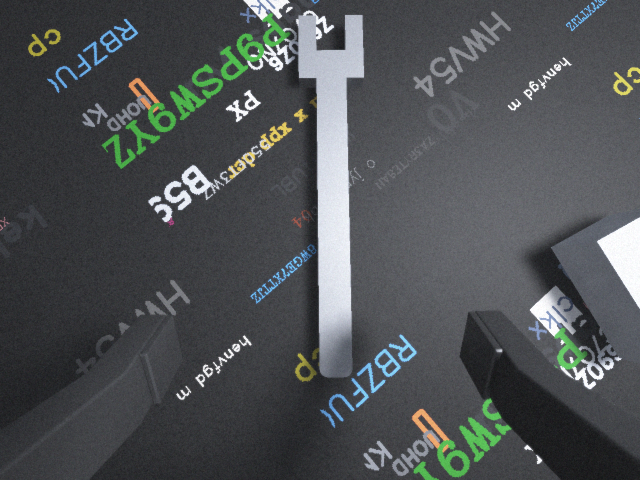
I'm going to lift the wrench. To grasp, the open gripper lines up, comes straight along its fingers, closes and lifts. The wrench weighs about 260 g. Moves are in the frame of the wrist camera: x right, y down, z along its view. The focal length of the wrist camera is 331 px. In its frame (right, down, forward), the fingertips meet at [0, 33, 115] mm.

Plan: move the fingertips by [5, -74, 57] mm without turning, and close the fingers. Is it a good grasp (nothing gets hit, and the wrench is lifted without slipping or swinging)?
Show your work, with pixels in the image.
Open fingertips: [234, 163] and [424, 161]
Their height above the table: 10 mm
Way in: clear.
The fingers overlap it by 4 mm from their tips.
Width at the pads: 15 mm
Once gripped, the pads press on it head-on.
Weight: about 260 g
Center of mass: [332, 170]
The pads can hold that.
Answer: Yes

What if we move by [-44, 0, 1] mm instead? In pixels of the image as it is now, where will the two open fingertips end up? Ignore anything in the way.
[54, 337] and [337, 333]

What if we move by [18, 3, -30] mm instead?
[196, 385] and [583, 380]
